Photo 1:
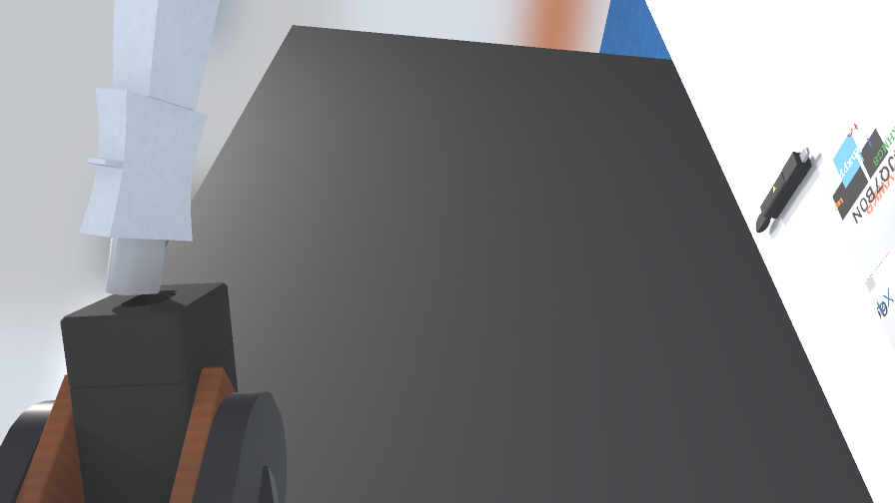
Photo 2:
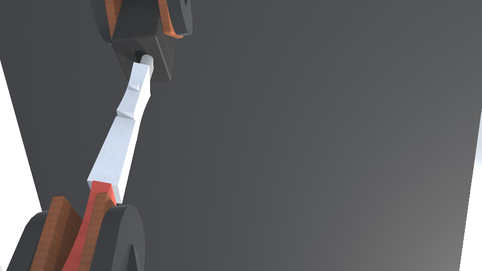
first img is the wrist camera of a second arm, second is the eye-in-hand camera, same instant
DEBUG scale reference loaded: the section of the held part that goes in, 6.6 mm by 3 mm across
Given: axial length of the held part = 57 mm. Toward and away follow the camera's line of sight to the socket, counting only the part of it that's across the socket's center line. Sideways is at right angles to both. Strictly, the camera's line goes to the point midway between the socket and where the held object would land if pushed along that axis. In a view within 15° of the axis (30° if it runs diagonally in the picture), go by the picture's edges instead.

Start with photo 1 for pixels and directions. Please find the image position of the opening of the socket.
(150, 298)
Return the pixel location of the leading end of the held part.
(132, 292)
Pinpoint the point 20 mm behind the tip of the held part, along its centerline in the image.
(155, 106)
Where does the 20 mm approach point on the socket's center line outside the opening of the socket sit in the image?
(128, 109)
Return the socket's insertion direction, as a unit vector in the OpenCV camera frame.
[0.05, 0.99, 0.15]
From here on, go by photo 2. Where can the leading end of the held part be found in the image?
(148, 62)
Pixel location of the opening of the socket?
(142, 62)
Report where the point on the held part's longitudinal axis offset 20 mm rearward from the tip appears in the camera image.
(127, 124)
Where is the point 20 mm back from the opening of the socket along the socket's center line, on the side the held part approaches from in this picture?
(131, 116)
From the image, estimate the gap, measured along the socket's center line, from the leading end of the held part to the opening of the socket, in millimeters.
1
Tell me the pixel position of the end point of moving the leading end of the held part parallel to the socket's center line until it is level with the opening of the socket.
(148, 60)
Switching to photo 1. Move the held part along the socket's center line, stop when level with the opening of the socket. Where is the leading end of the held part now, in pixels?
(133, 299)
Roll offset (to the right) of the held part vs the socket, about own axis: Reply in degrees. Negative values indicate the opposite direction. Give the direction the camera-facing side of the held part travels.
-18
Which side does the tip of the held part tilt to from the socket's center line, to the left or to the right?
left
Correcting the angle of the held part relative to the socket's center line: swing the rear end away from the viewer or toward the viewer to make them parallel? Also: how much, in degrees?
3° toward
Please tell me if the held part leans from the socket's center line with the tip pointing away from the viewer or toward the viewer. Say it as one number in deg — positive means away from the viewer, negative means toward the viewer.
-3
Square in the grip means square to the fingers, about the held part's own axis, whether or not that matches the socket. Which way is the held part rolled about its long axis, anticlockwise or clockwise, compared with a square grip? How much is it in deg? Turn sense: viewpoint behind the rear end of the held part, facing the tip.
14° clockwise
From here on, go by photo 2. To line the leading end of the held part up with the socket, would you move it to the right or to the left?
left
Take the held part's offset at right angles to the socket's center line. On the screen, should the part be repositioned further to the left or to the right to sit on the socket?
It should be repositioned further to the left.
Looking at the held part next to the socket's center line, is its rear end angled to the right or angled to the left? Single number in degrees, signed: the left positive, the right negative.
6
